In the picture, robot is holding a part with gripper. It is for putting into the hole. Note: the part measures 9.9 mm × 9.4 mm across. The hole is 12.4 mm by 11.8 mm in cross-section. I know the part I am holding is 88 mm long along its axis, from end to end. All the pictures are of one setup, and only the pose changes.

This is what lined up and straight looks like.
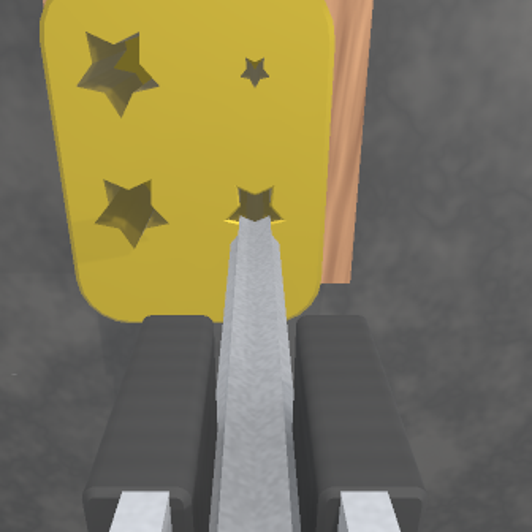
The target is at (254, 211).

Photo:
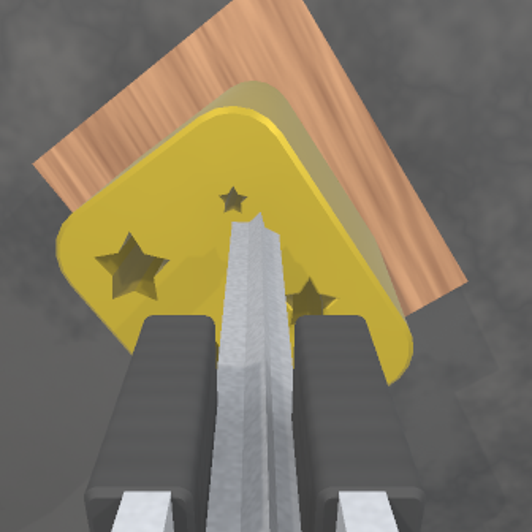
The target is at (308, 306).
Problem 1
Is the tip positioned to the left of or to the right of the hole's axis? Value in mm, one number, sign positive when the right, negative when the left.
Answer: -12.6
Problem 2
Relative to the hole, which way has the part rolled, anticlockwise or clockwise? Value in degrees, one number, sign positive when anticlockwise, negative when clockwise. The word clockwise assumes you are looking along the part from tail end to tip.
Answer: -15
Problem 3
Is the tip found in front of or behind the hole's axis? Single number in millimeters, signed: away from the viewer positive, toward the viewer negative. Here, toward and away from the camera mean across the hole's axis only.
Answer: -18.5
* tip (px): (253, 235)
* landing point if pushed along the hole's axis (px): (255, 224)
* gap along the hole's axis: 7.8 mm

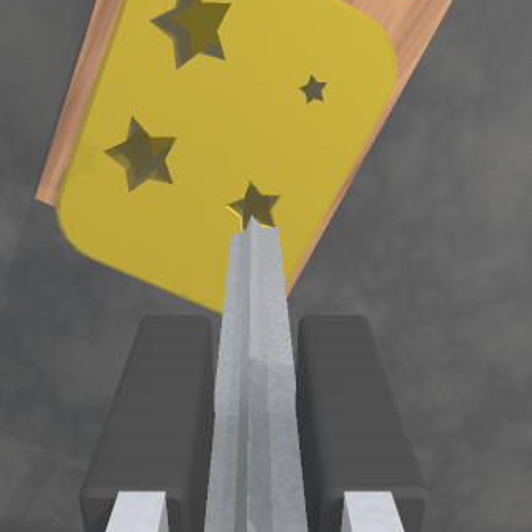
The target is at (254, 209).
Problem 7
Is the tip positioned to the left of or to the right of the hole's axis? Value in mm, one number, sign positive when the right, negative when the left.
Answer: 0.3
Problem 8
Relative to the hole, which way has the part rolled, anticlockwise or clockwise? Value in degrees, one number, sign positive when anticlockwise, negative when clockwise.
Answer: 0
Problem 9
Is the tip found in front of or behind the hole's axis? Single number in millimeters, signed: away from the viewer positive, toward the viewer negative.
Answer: -0.5
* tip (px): (256, 239)
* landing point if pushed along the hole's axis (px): (255, 207)
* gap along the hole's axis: 22.1 mm

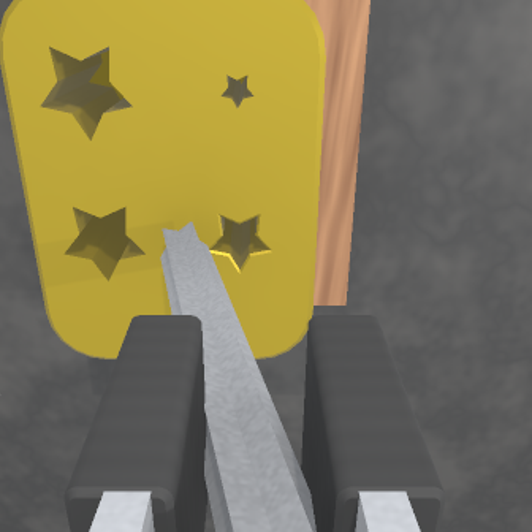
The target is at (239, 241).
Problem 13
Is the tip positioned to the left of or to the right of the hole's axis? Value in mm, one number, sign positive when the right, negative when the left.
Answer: -11.4
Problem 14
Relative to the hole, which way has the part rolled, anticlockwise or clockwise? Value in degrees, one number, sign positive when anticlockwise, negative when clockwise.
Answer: 11
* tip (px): (182, 244)
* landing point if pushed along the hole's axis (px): (183, 239)
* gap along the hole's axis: 2.8 mm

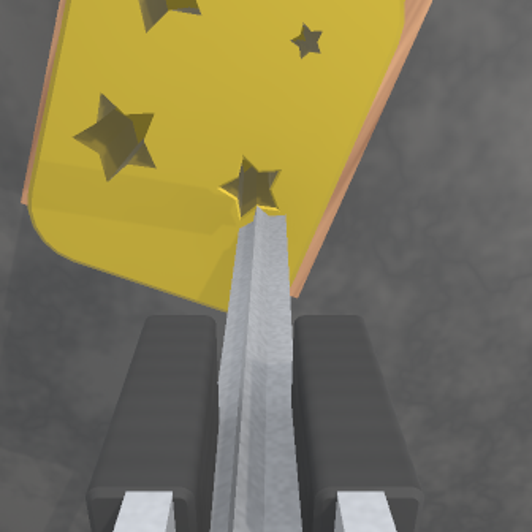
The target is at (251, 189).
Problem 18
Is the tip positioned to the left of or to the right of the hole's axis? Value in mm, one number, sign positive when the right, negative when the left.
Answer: 2.5
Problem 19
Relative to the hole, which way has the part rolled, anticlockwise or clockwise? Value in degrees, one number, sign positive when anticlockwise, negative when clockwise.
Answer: 3
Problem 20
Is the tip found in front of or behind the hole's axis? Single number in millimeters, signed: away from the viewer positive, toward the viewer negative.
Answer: 6.7
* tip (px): (264, 229)
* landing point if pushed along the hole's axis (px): (264, 220)
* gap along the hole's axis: 5.5 mm

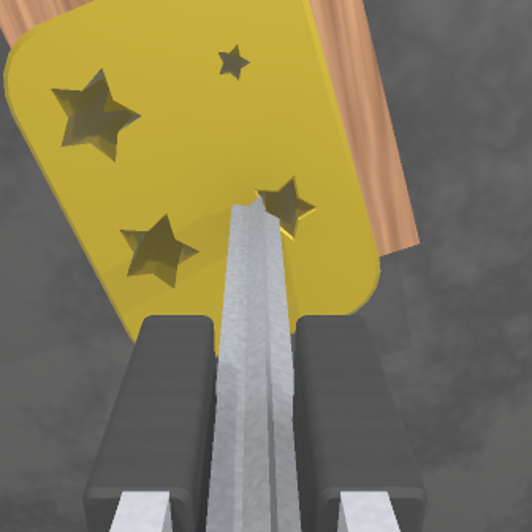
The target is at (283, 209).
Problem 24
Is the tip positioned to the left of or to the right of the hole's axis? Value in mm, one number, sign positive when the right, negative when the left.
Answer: -6.2
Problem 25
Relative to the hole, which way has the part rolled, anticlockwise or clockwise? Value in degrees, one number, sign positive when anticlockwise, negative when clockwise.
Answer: -1
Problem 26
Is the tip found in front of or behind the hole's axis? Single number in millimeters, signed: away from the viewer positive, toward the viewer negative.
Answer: 0.5
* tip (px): (253, 218)
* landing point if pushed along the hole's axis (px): (253, 213)
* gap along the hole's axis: 3.3 mm

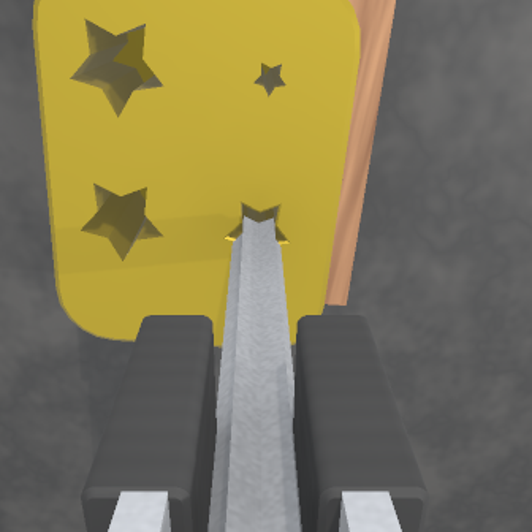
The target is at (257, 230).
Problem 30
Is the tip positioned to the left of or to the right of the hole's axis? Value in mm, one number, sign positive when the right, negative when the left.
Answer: -0.2
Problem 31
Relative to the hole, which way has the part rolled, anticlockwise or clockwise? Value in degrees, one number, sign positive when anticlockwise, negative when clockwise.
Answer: 0
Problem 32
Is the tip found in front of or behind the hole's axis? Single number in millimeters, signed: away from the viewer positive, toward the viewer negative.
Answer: 0.4
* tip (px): (257, 236)
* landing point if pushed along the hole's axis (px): (257, 232)
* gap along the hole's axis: 2.6 mm
